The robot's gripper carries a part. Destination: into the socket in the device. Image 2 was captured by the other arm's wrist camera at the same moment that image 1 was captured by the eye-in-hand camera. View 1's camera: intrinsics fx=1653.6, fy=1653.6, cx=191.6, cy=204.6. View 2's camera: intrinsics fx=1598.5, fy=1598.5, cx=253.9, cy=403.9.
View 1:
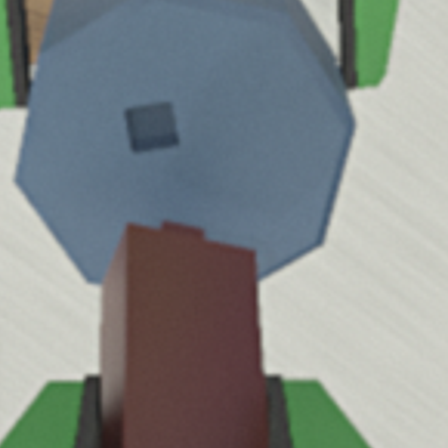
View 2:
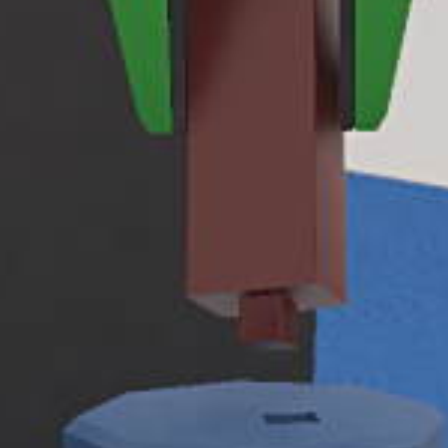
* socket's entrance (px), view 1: (151, 127)
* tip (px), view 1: (177, 239)
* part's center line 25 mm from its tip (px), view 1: (180, 415)
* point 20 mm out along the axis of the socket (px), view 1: (149, 194)
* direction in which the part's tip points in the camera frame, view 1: [-0.02, -0.67, 0.74]
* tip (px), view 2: (268, 345)
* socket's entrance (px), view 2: (290, 417)
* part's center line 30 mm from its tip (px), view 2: (267, 73)
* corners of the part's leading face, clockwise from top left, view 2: (237, 343), (282, 339), (298, 348), (254, 352)
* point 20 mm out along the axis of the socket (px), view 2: (288, 213)
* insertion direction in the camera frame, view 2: [0.01, 0.98, 0.19]
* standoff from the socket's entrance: 0.0055 m
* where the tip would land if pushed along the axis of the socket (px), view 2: (268, 397)
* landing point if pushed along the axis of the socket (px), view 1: (177, 220)
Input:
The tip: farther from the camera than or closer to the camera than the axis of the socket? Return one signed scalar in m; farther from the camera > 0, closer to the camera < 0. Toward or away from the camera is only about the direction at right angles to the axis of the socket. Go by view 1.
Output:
0.0108
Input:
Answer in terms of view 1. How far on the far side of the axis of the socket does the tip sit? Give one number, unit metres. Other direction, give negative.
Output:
0.0108
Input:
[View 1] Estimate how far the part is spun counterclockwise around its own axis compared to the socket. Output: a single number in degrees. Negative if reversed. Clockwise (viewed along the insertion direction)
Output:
-27
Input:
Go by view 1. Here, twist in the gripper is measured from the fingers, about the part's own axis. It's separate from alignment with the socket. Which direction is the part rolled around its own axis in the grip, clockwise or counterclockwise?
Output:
clockwise
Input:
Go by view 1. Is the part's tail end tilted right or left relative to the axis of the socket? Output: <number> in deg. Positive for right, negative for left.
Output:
1
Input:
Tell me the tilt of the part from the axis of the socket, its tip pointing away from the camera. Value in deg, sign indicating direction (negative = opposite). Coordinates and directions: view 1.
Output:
-21
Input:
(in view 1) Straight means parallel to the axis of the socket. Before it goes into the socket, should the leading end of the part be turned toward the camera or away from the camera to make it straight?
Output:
away
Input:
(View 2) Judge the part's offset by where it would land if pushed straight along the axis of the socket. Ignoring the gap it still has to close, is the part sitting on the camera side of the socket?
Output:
No
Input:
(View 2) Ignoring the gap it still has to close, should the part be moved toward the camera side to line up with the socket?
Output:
Yes
